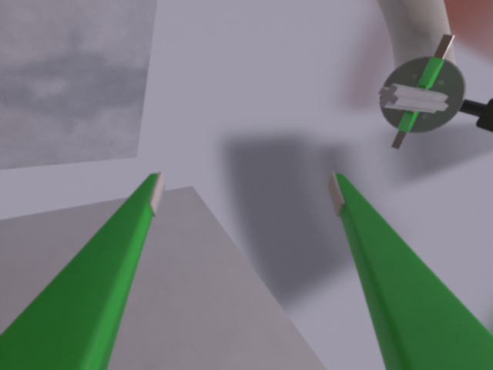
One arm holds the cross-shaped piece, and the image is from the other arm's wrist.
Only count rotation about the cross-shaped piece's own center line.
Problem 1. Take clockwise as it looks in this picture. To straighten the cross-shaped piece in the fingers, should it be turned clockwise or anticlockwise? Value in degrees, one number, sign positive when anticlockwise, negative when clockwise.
15
